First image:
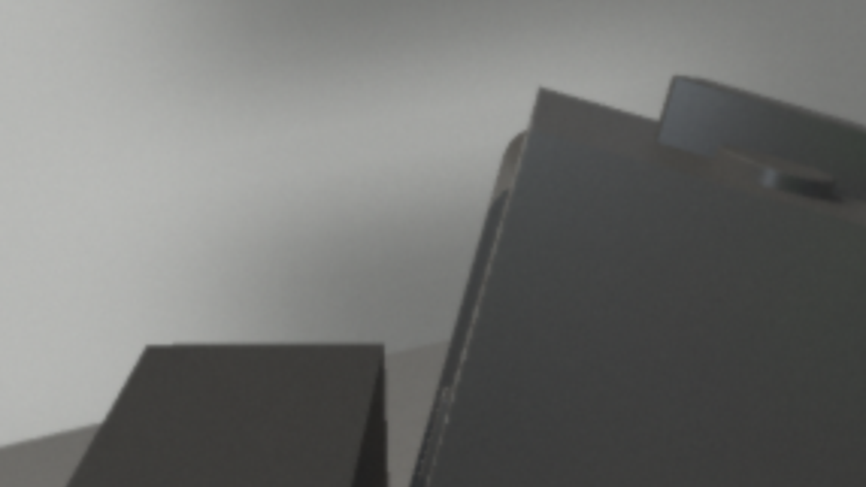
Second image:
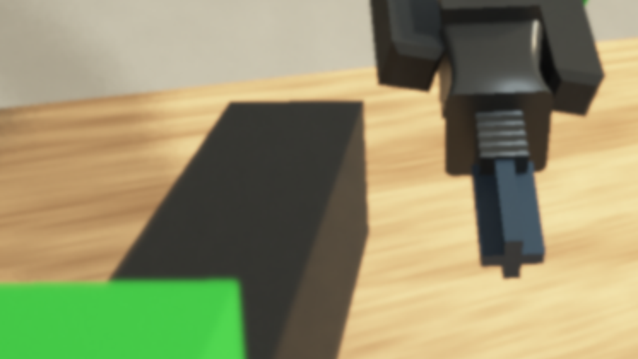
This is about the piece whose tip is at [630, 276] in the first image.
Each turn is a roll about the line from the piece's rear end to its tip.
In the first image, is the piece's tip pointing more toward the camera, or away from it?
away
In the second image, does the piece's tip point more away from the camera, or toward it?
toward
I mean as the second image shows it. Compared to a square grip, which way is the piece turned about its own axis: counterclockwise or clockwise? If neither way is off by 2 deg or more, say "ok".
counterclockwise
